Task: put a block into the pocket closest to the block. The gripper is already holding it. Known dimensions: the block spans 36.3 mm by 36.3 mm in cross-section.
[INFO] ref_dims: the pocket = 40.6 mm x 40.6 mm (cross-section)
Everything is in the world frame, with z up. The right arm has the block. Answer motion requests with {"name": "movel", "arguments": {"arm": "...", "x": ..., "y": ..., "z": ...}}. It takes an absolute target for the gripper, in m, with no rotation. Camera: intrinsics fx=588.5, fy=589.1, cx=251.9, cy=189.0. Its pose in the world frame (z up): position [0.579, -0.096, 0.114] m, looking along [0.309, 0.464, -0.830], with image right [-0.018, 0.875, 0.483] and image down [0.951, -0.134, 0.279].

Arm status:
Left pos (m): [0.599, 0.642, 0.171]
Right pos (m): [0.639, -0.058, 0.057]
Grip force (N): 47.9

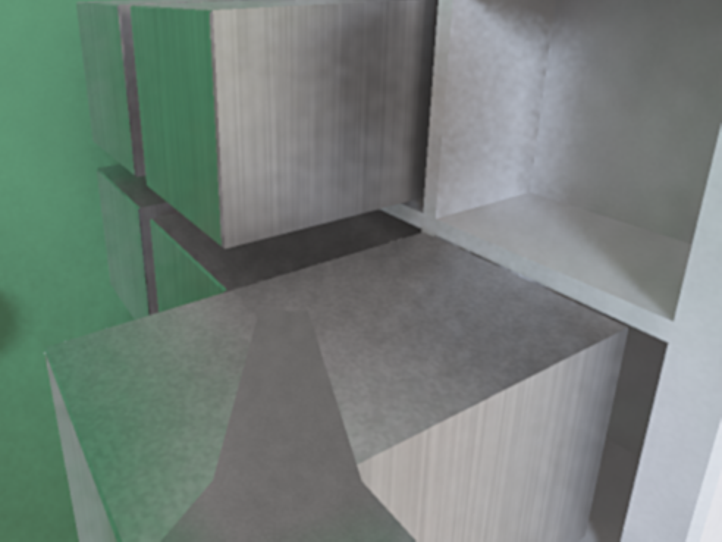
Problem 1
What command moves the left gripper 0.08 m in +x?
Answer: {"name": "movel", "arguments": {"arm": "left", "x": 0.679, "y": 0.642, "z": 0.171}}
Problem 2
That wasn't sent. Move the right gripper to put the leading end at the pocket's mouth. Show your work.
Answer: Now at [0.639, -0.058, 0.057]
Move by [0.004, 0.003, 0.001]
x: 0.639 + 0.004 = 0.643
y: -0.058 + 0.003 = -0.055
z: 0.057 + 0.001 = 0.058
Final answer: {"name": "movel", "arguments": {"arm": "right", "x": 0.643, "y": -0.055, "z": 0.058}}
